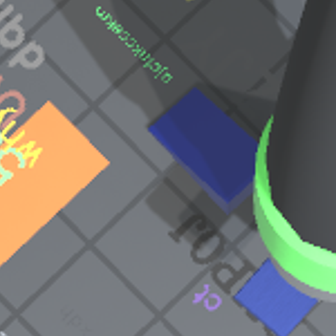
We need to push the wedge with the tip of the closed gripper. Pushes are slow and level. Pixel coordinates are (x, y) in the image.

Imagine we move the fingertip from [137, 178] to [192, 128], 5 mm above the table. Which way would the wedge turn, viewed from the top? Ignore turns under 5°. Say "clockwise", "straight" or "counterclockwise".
clockwise
